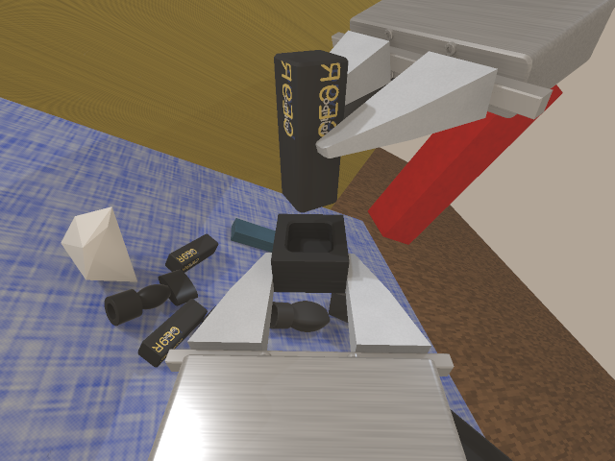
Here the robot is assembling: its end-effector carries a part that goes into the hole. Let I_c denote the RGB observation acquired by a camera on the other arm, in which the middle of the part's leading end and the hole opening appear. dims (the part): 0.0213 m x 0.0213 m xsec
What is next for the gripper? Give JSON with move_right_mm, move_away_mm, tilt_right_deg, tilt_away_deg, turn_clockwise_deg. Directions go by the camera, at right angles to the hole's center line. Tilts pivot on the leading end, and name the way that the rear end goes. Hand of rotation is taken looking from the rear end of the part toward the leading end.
{"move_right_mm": 0.9, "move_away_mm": -2.9, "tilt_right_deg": 0, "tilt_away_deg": 0, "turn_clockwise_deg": 29}

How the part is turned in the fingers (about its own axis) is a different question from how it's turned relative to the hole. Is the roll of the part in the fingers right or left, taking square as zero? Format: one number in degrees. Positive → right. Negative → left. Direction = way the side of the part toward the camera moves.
-4.9
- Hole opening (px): [310, 235]
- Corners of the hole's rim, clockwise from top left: [289, 220], [331, 221], [334, 251], [286, 250]
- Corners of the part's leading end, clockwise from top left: [282, 193], [316, 184], [336, 202], [300, 213]
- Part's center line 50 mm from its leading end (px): [309, 88]
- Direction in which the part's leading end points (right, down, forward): [0.00, 0.77, 0.64]
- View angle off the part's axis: 56.4°
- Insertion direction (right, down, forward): [0.00, 0.77, 0.64]
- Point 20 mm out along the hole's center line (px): [310, 204]
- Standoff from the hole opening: 21.8 mm
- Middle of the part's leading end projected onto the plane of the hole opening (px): [308, 231]
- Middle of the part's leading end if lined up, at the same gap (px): [310, 201]
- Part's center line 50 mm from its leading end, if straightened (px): [309, 88]
